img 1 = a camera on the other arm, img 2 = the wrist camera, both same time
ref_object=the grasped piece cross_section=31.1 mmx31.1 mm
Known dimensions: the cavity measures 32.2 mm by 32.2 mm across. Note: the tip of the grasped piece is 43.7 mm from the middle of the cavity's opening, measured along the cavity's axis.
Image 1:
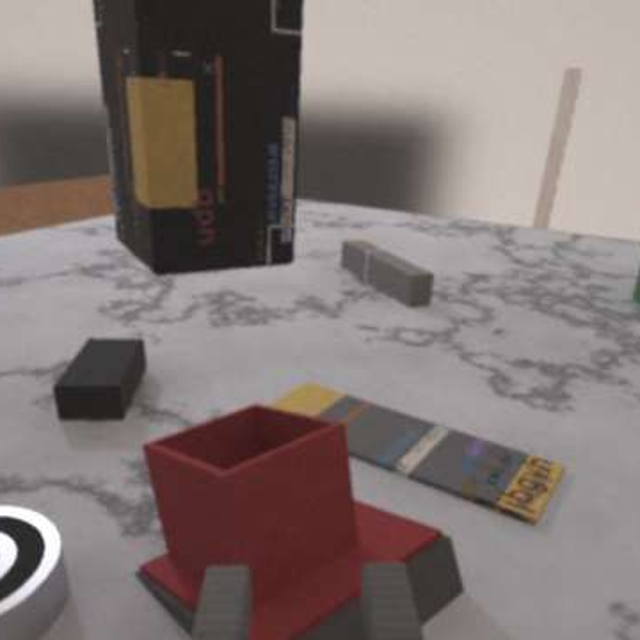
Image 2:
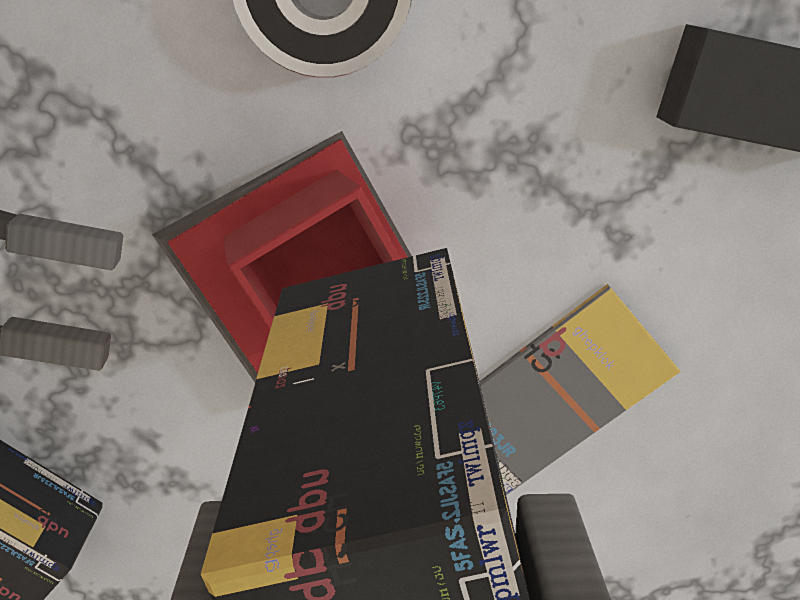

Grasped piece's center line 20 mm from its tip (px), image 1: (199,159)
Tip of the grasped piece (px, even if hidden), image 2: (385,339)
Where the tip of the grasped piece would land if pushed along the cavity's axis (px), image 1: (234,431)
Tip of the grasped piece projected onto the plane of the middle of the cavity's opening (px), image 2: (345,281)
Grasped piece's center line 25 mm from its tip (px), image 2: (386,409)
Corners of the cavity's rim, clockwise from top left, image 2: (239,268), (357,198), (420,307), (310,375)
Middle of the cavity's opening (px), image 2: (333,288)
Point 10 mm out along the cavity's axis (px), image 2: (340,300)
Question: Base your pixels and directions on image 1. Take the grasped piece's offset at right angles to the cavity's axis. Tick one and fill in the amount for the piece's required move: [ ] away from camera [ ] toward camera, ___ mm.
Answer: Toward camera, 2.9 mm
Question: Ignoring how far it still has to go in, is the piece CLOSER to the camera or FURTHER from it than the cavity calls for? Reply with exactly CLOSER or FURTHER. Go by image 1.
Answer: FURTHER
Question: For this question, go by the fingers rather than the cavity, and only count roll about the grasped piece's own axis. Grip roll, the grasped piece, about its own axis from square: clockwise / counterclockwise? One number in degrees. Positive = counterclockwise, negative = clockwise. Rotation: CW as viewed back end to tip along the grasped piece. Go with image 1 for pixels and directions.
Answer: 13.8
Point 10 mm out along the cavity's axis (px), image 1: (235,395)
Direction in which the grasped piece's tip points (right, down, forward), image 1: [-0.06, 0.88, 0.48]
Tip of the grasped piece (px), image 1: (202,253)
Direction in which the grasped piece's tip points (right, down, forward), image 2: [-0.02, -0.41, 0.91]
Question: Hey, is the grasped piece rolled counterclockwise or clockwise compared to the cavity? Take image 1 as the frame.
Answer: Clockwise
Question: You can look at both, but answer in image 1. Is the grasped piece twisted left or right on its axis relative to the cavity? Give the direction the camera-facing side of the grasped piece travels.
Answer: Left
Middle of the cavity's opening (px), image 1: (242,433)
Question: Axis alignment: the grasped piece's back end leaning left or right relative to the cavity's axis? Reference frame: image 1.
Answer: Right
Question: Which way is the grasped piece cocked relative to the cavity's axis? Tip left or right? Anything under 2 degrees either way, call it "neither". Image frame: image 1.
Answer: Left
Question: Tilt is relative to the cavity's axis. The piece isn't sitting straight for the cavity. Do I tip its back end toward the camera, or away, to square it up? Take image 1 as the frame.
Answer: Away
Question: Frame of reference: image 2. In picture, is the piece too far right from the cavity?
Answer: Yes
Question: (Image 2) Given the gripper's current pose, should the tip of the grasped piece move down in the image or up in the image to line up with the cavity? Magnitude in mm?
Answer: 1.6 mm down
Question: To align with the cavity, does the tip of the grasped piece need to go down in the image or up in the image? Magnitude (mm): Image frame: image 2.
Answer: 1.6 mm down
